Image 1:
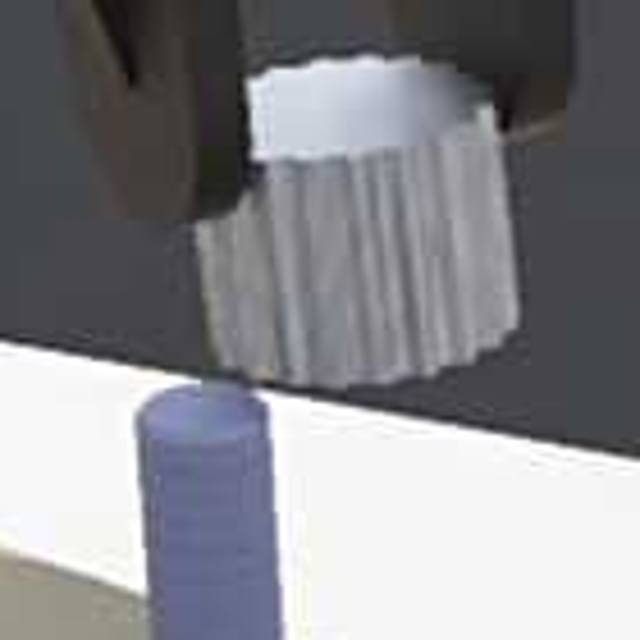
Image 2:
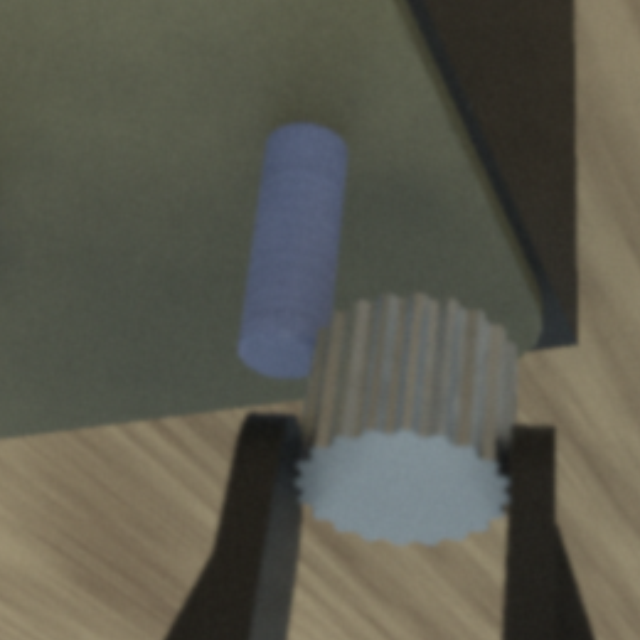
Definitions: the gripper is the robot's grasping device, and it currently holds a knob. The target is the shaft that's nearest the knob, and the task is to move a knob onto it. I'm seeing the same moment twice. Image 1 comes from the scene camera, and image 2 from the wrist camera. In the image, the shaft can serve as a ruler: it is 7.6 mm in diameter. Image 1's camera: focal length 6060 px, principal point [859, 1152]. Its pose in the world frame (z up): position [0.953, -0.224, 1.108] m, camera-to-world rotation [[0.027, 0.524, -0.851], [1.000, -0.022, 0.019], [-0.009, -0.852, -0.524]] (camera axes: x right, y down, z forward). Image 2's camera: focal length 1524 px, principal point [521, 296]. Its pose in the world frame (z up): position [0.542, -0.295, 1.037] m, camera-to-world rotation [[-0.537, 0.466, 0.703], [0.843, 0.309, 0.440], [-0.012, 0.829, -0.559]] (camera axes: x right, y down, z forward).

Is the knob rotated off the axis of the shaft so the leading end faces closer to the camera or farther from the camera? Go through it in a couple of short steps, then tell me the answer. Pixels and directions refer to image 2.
If it were straight, the knob would be seen about 58° from end-on
It's seen about 54° from end-on
Its tail end leans 58 - 54 = 4° closer to the camera, so its leading end points farther from the camera
Final answer: farther
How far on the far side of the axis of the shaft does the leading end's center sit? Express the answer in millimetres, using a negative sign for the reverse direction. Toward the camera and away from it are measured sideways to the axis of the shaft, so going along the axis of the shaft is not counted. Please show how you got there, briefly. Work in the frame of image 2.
Image 2: leading end at [415, 357], shaft at [282, 358]
Image 1: leading end at [365, 330], shaft at [201, 406]
Let g be the gap along the axis, d the offset away from image 2's camera, and s the offset to the right in image 2
s ≈ 11.1 mm
In image 2 it looks -1.3 mm out along the axis: 0.86 g + 0.52 d - 0.03 s = -1.3
In image 1 it looks 3.7 mm out along the axis: 0.91 g - 0.39 d + 0.14 s = 3.7
Solving: g = 0.9 mm, d = -3.4 mm
Final answer: -3.4
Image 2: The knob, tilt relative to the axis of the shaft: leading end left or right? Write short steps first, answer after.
Leading end at [415, 357]
10 mm back along its center line: [405, 458]
If it were straight, that would be at [409, 463]
The difference has a component of 4.3 px left
At about 12.51 px/mm, that's 4.3 / 12.51 = 0.3 mm
Its tail end leans asin(0.3 / 10) = 2° that way, so its leading end points right
Final answer: right
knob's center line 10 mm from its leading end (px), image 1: [345, 160]
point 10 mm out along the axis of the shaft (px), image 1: [189, 237]
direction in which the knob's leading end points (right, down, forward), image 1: [0.07, 0.88, 0.47]
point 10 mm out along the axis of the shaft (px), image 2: [270, 462]
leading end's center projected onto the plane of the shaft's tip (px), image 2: [416, 348]
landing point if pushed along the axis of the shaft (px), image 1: [366, 345]
